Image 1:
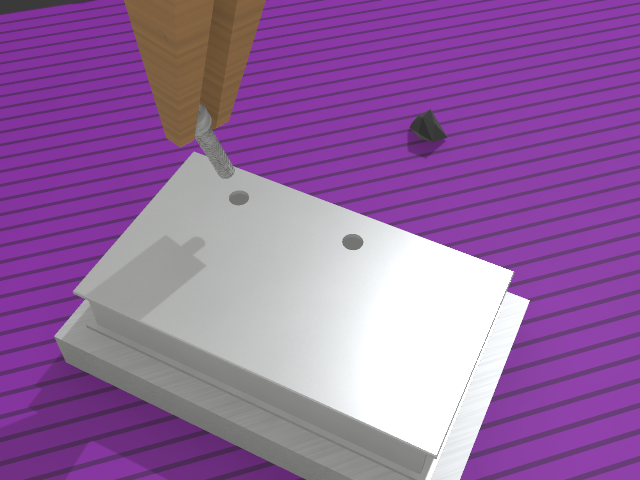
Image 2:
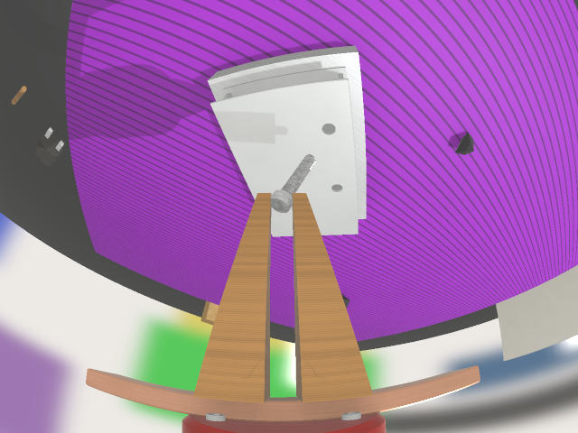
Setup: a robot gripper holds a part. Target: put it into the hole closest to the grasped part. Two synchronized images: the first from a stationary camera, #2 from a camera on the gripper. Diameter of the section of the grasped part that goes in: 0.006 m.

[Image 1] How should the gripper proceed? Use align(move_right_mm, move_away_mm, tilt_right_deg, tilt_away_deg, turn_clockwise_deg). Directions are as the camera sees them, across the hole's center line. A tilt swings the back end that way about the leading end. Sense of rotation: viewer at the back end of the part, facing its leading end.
align(3.3, 8.9, 14, 12, 0)
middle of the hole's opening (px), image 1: (238, 197)
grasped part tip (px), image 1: (226, 171)
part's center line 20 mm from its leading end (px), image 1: (207, 140)
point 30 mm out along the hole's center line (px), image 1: (233, 138)
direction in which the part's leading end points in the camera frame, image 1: [0.20, 0.42, 0.89]
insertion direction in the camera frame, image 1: [-0.02, 0.64, 0.77]
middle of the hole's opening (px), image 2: (328, 129)
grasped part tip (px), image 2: (310, 159)
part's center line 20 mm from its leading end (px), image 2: (293, 183)
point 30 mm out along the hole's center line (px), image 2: (328, 162)
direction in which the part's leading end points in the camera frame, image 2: [0.43, -0.71, 0.55]
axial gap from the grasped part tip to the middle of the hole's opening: 23.0 mm
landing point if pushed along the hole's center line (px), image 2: (313, 134)
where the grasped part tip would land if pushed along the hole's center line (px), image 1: (231, 216)

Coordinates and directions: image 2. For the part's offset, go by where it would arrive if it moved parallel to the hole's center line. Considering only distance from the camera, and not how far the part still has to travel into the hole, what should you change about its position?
Move it closer to the camera

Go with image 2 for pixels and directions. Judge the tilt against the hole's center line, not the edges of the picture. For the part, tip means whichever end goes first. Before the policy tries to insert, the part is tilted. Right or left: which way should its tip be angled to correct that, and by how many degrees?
Left, 18 degrees

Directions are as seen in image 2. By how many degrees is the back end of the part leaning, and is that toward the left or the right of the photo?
18°, toward the left.
